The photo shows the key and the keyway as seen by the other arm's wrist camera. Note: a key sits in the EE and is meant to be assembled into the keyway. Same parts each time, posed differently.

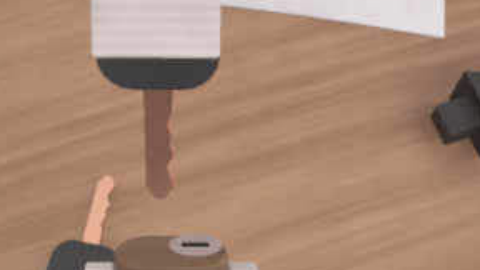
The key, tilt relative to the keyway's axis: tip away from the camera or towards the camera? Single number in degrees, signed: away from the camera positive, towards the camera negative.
+7

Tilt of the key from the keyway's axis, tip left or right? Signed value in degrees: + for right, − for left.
+1
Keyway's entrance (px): (195, 244)

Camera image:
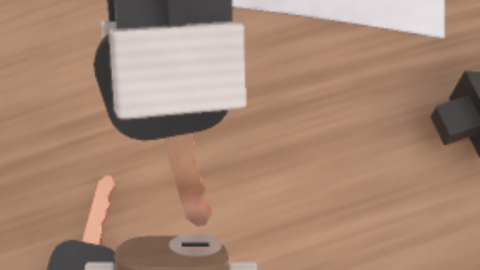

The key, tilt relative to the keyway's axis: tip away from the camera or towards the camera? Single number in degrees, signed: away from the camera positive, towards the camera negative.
+17

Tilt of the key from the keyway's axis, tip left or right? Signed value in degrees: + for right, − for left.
+12
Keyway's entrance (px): (195, 244)

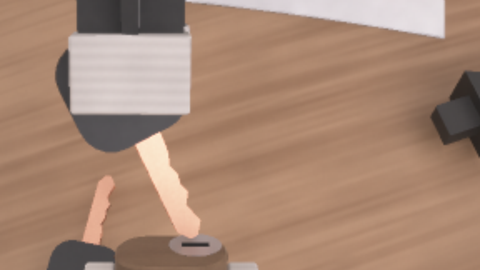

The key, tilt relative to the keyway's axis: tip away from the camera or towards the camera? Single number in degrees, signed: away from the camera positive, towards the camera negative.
0

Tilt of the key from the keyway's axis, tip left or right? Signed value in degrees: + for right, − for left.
+24
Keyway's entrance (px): (195, 244)

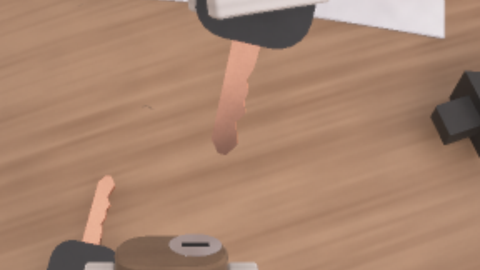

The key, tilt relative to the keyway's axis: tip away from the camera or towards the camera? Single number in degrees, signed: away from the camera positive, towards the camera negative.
-1

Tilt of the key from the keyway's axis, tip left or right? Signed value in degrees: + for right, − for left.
-11
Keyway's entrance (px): (195, 244)

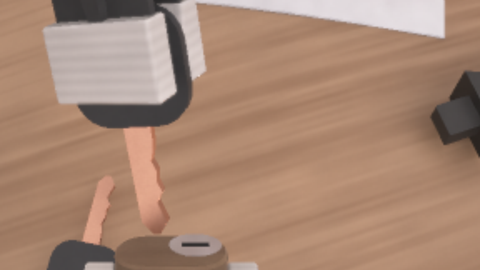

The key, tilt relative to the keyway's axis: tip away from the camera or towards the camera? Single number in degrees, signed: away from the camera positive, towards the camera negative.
+4

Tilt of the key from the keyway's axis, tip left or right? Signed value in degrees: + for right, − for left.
+9
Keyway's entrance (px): (195, 244)

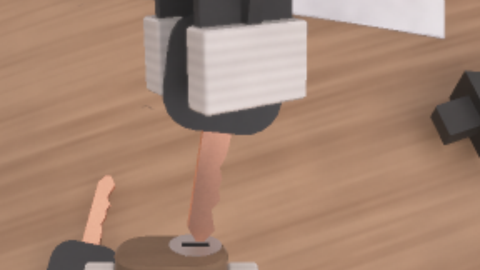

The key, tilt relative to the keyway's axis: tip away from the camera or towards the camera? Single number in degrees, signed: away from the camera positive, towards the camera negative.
-1

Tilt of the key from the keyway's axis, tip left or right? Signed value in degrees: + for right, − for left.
-7
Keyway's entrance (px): (195, 244)

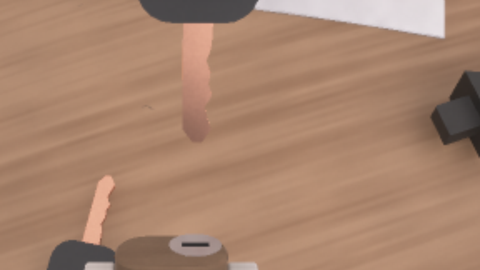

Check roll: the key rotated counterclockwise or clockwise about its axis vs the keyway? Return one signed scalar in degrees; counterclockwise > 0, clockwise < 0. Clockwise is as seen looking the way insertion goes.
0

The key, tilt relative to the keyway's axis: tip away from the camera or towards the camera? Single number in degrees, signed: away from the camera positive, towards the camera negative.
0

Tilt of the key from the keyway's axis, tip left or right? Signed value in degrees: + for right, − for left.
0
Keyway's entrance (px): (195, 244)
